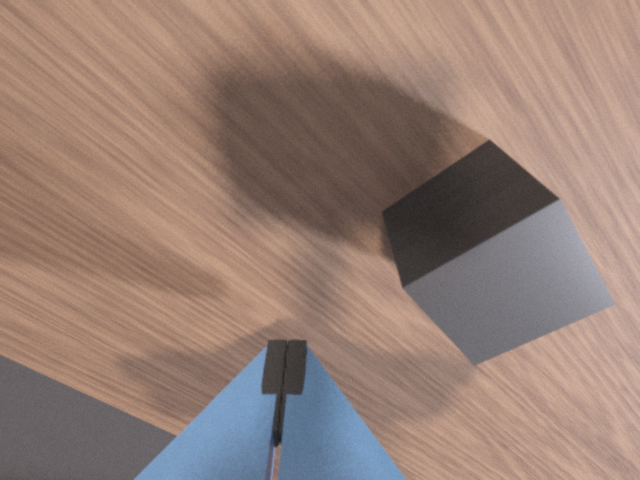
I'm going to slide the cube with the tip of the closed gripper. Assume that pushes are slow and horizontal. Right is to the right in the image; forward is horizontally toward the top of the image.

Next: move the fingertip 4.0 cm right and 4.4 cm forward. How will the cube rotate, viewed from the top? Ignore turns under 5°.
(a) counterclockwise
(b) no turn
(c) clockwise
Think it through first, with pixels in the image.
The push goes from (288, 348) to (459, 219).
In the image, it goes mostly right.
The center of mass is at (482, 251).
The push's line passes above the center of mass.
Pushing right, above the center of mass, turns it clockwise.
Answer: c
